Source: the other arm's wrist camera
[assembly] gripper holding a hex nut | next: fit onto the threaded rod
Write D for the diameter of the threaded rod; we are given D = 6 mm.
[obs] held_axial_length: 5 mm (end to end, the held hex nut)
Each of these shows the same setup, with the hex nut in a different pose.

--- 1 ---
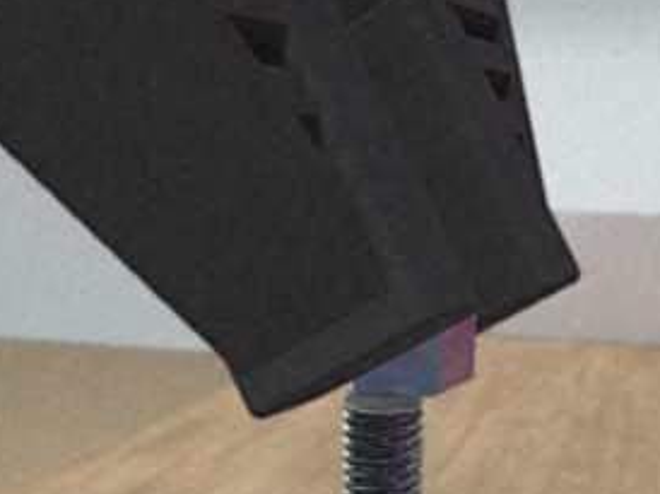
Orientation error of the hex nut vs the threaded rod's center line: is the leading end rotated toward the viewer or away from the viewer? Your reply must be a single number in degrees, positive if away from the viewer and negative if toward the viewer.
0

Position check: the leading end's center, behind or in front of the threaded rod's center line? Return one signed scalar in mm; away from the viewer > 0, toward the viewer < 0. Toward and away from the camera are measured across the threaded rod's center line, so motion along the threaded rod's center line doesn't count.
1

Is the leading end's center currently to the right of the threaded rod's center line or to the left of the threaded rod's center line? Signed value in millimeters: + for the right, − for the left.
1

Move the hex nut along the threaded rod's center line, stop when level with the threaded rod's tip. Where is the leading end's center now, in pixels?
(396, 395)

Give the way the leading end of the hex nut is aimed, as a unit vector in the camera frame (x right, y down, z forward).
[-0.03, 0.97, 0.25]

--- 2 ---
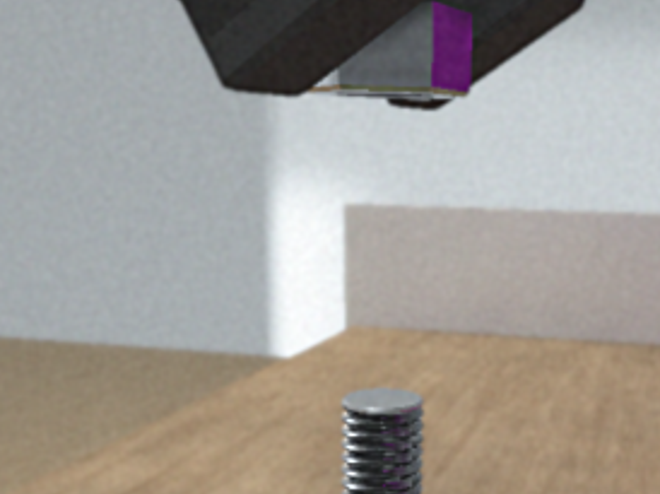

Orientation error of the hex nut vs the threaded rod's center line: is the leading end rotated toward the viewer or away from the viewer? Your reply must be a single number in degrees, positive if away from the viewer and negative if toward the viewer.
0

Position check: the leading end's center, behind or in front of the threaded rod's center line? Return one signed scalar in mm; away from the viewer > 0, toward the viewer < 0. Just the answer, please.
0

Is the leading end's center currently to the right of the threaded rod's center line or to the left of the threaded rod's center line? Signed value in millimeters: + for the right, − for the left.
0

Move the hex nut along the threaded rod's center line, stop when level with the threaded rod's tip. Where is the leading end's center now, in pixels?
(382, 397)

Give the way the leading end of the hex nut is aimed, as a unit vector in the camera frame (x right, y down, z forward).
[-0.02, 0.97, 0.26]

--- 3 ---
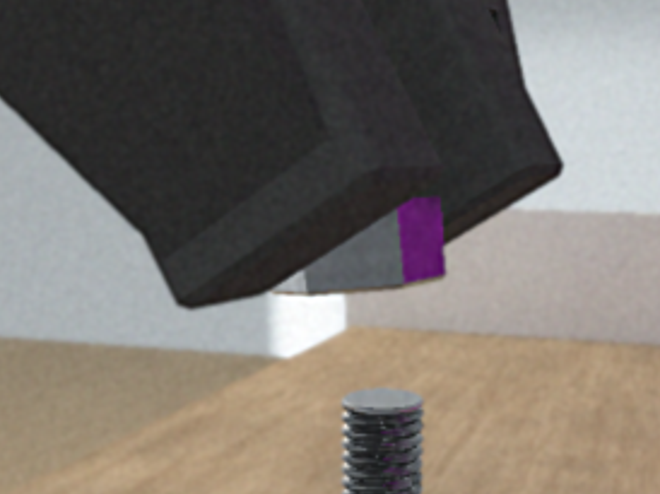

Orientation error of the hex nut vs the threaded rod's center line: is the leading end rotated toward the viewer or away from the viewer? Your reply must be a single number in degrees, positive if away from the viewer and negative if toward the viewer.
-4

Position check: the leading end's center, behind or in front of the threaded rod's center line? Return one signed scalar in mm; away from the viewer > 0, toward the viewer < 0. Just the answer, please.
-6

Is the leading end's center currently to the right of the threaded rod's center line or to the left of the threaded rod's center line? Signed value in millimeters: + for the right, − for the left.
-2

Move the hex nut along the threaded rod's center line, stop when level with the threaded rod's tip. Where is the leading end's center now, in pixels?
(358, 420)

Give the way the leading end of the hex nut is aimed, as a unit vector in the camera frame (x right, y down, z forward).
[0.08, 0.98, 0.20]

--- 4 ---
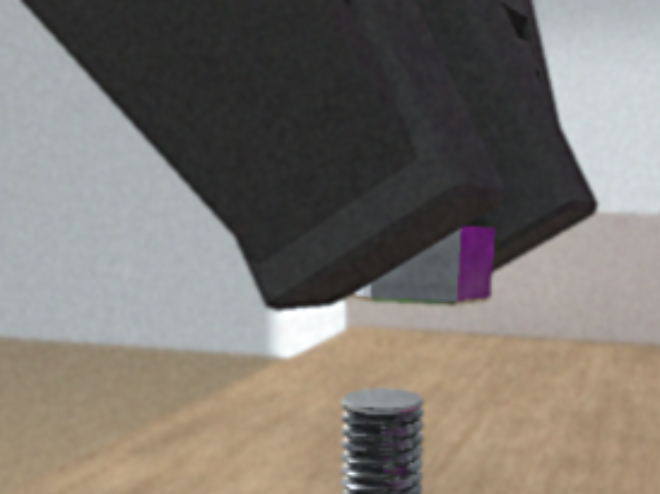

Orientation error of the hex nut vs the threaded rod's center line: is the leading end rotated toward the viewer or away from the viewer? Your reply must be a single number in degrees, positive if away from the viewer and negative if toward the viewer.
-4

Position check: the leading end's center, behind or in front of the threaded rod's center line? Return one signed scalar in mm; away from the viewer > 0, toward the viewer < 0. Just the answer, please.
1

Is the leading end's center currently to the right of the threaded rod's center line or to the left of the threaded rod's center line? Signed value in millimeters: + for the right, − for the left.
2

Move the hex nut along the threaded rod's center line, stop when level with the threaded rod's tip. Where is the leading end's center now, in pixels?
(409, 395)

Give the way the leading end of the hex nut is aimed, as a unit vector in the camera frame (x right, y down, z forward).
[-0.05, 0.98, 0.18]

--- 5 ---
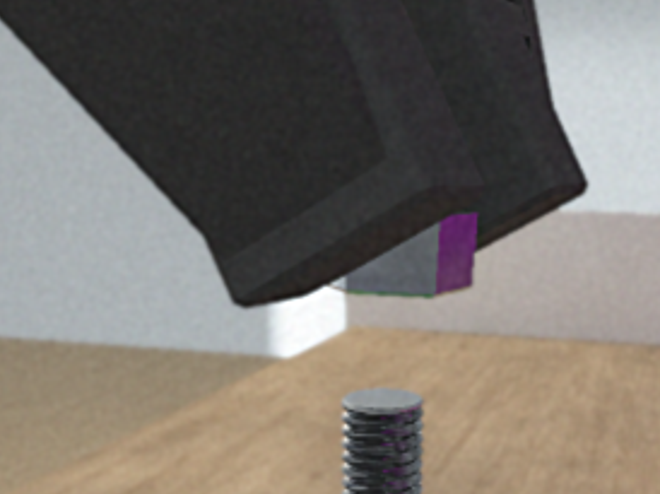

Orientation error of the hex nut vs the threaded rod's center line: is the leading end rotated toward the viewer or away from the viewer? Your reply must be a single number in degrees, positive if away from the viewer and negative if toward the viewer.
0

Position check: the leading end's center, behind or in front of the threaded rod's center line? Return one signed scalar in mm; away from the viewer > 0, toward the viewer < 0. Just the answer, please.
-1

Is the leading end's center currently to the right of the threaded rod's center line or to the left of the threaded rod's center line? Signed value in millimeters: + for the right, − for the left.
0

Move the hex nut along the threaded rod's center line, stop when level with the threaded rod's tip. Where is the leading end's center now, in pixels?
(388, 403)

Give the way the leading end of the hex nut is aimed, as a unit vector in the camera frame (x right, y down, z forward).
[-0.06, 0.96, 0.26]

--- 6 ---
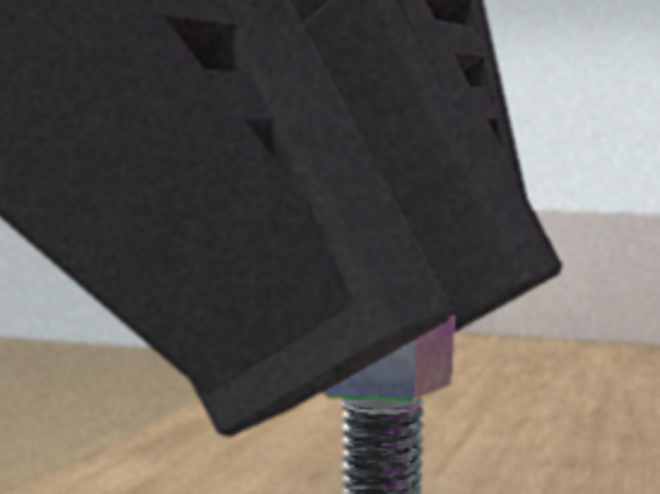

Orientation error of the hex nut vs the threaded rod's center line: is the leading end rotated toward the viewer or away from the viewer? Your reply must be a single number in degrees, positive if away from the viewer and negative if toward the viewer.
-2

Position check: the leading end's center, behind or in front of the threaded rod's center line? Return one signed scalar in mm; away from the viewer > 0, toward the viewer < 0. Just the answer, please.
-2

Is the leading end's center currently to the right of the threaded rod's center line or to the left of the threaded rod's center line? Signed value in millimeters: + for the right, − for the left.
-1

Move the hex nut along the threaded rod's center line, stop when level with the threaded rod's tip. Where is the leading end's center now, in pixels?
(370, 403)

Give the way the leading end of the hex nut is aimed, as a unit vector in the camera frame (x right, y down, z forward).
[-0.06, 0.97, 0.22]

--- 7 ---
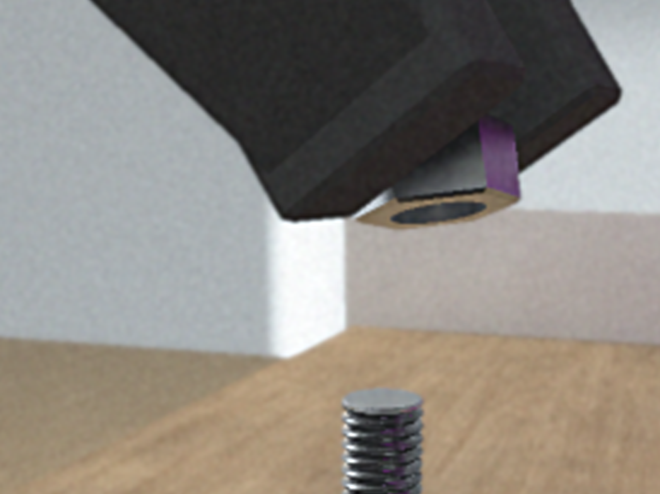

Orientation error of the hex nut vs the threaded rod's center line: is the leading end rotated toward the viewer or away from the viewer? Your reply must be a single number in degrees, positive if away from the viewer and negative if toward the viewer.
-15

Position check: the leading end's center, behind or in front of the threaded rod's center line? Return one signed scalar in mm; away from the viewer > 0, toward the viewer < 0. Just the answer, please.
-2

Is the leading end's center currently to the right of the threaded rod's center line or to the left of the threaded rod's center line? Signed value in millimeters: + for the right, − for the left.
4

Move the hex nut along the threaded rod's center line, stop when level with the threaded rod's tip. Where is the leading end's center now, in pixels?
(434, 406)

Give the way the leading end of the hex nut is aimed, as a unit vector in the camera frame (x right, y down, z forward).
[0.13, 0.99, 0.01]
